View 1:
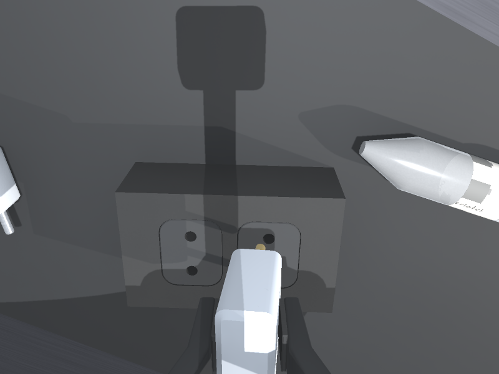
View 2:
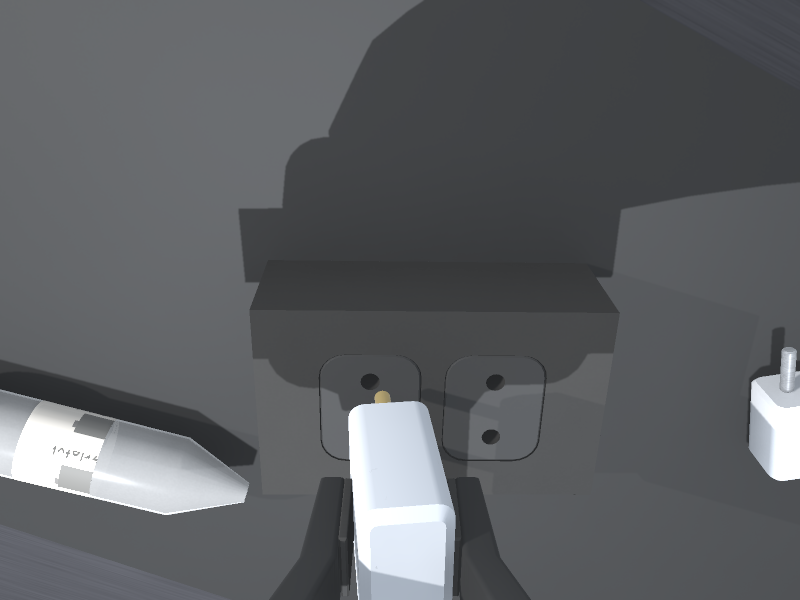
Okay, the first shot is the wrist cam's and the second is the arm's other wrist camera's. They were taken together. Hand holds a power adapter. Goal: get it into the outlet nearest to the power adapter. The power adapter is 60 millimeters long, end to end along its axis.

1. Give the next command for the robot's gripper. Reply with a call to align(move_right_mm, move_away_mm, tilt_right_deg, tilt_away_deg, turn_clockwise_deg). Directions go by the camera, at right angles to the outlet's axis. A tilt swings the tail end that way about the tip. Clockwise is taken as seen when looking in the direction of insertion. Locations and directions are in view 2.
align(-3.6, 0.0, -5, -1, 1)
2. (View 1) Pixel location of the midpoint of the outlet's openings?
(268, 256)
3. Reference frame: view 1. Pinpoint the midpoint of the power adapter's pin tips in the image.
(260, 265)
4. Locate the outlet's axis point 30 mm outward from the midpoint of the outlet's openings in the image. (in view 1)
(269, 296)
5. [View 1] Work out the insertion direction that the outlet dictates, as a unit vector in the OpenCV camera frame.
[0.02, -0.41, 0.91]
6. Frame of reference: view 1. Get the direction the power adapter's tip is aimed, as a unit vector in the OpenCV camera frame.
[0.11, -0.40, 0.91]
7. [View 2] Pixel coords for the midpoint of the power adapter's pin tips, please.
(382, 424)
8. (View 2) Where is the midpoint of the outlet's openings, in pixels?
(370, 409)
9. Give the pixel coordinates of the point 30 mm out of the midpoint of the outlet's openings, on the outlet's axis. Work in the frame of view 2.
(368, 474)
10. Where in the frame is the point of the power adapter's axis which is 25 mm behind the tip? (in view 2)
(391, 481)
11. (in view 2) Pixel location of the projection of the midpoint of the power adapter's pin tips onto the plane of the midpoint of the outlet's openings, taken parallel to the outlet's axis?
(382, 409)
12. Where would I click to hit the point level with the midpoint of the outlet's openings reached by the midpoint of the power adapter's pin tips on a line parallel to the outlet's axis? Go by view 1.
(260, 256)
